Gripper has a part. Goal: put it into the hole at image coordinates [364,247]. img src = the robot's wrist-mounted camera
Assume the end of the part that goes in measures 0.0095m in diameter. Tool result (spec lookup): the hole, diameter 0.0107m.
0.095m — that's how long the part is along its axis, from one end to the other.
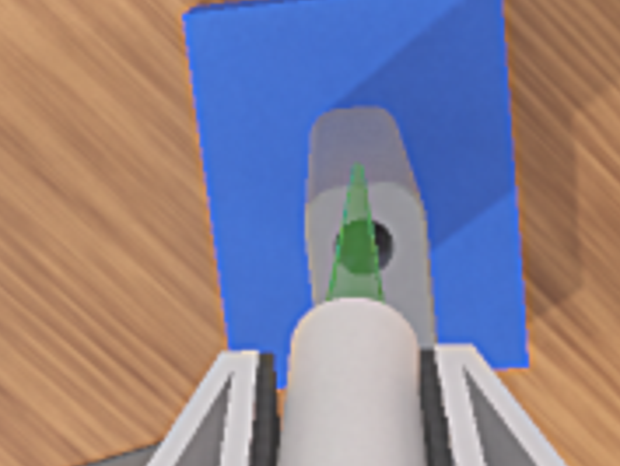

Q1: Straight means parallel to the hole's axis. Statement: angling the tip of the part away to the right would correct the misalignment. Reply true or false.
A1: false

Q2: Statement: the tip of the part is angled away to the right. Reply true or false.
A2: true

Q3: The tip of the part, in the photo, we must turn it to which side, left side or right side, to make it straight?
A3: left

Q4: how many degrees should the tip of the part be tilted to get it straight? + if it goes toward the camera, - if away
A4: -11.1°

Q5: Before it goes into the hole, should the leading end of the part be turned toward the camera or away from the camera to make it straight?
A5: away

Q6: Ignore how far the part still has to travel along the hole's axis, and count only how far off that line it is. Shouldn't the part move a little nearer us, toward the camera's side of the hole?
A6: No

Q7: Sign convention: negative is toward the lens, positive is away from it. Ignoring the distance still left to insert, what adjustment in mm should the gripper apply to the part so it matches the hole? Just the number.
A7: 15
